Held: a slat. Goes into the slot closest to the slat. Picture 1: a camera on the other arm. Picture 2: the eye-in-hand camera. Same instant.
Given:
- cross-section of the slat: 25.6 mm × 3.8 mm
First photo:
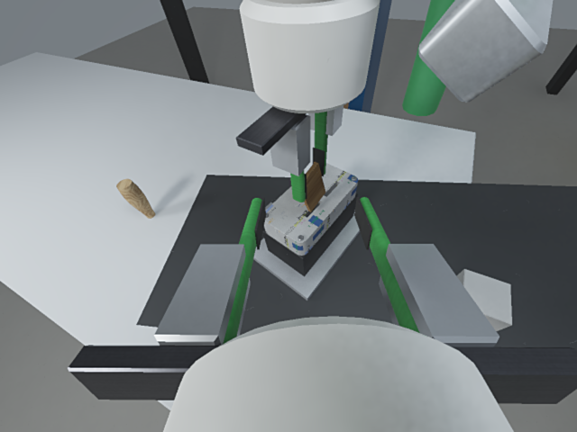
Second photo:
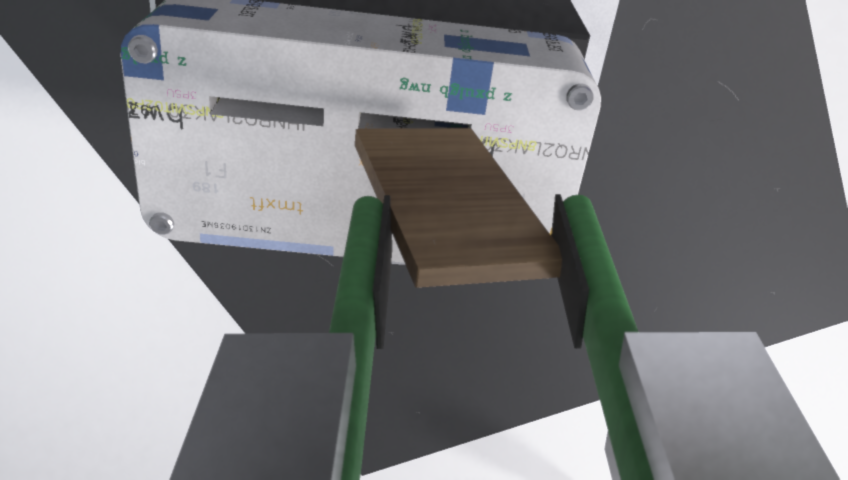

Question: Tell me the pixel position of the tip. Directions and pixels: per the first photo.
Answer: (317, 201)
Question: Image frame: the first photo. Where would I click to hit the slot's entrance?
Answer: (313, 208)
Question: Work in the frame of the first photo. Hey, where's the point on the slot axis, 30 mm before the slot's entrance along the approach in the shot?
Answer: (313, 188)
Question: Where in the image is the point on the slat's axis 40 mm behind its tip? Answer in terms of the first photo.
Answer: (309, 180)
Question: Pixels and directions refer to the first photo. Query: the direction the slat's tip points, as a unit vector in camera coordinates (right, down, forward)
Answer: [0.24, 0.40, 0.88]
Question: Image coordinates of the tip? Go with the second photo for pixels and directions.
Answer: (413, 136)
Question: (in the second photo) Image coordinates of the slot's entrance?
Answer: (414, 127)
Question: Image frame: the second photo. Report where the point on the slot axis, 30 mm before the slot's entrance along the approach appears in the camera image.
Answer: (410, 190)
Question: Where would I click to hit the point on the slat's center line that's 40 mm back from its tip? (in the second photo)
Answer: (474, 240)
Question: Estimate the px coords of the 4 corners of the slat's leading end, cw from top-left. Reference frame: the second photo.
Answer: (355, 128), (471, 127), (468, 143), (354, 145)
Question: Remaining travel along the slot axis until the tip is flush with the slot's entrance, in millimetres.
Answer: 14.3 mm
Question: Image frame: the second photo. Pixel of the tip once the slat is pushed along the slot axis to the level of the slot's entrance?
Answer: (415, 109)
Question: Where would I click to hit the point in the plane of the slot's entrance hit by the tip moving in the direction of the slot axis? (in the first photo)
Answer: (316, 210)
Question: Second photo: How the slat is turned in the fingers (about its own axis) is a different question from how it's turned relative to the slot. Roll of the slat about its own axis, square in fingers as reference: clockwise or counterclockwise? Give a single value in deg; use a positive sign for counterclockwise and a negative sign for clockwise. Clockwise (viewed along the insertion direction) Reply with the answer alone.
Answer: -8.3
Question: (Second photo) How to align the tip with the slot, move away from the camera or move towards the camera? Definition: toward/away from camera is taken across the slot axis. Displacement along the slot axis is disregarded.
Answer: away
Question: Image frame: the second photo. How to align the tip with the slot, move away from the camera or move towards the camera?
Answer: away
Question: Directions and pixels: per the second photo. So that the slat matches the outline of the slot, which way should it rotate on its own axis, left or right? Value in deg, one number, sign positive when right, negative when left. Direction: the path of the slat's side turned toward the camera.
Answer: -1.0
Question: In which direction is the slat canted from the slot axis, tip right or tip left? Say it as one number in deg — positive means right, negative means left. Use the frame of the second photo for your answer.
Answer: -16.5
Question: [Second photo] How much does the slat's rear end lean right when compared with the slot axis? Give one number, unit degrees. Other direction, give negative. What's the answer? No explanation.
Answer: 16.5
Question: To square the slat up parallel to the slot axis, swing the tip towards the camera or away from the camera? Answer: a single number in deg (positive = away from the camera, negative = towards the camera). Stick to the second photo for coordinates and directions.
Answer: 0.6
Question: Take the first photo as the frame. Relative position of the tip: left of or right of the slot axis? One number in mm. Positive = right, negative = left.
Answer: 3.7
